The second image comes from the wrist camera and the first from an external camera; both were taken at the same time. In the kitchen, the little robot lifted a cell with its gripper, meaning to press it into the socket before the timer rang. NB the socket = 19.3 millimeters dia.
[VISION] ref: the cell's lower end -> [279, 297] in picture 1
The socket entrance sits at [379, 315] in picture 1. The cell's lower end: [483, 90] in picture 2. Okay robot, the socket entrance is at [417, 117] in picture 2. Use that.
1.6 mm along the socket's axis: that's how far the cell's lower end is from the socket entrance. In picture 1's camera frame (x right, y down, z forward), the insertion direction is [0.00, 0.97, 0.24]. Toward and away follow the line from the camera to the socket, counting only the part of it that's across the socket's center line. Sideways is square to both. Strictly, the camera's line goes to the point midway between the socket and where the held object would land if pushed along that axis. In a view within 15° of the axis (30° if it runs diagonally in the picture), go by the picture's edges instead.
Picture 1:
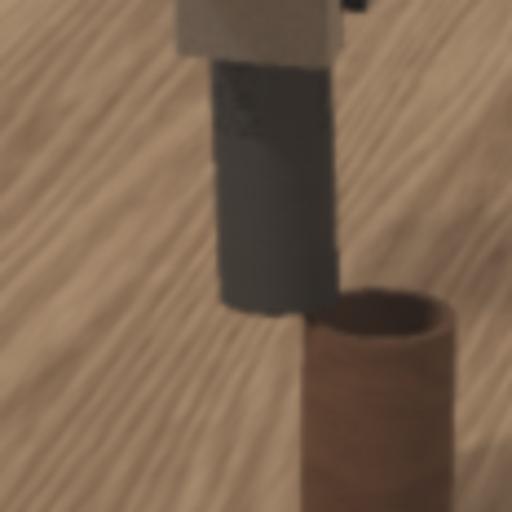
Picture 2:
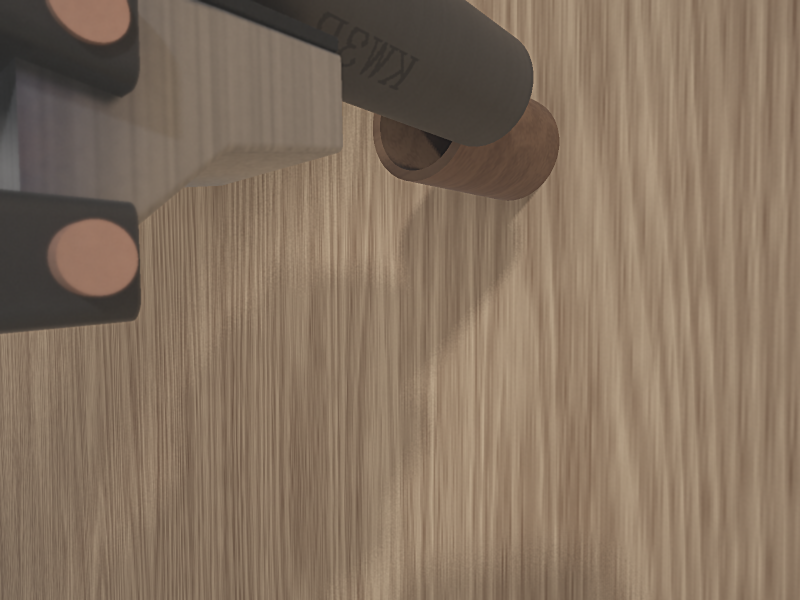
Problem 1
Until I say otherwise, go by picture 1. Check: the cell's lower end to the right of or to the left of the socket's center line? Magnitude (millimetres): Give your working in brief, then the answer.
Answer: Tip at [279, 297], socket at [379, 315]
Gap along the axis ≈ 1.6 mm
Pushed straight in, it lands at [279, 307]
Its miss has a component of 100.8 px to the left
Scale that way ≈ 6.68 px/mm
Offset = 100.8 / 6.68 = 15.1 mm
So: Left, 15.1 mm

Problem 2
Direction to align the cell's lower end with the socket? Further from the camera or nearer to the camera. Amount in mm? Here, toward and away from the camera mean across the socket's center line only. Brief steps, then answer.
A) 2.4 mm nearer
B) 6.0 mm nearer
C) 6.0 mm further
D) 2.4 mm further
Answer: Picture 1: tip at [279, 297], socket at [379, 315]
Picture 2: tip at [483, 90], socket at [417, 117]
Let g be the gap along the axis, d the offset away from picture 1's camera, and s the offset to the right in picture 1
s ≈ -15.1 mm
In picture 1 it looks 2.3 mm out along the axis: 0.93 g + 0.36 d = 2.3
In picture 2 it looks -7.3 mm across the axis (down is positive): 0.79 d + 0.61 s = -7.3
Solving: g = 1.5 mm, d = 2.4 mm
So: A

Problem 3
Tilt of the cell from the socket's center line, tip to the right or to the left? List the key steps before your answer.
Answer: Tip at [279, 297]
30 mm back along its center line: [272, 106]
If it were straight, that would be at [281, 106]
The difference has a component of 9.2 px to the left
At about 6.75 px/mm, that's 9.2 / 6.75 = 1.4 mm
Its rear end leans asin(1.4 / 30) = 3° that way, so its tip points to the right
So: Right
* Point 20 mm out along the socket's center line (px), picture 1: [382, 188]
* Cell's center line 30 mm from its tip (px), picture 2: [359, 24]
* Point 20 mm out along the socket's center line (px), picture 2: [337, 90]
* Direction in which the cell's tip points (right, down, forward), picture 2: [0.62, -0.02, 0.78]
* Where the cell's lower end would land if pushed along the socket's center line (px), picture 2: [488, 93]

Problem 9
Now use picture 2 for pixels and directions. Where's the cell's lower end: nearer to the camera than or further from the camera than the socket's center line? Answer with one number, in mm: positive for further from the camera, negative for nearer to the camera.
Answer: -13.0
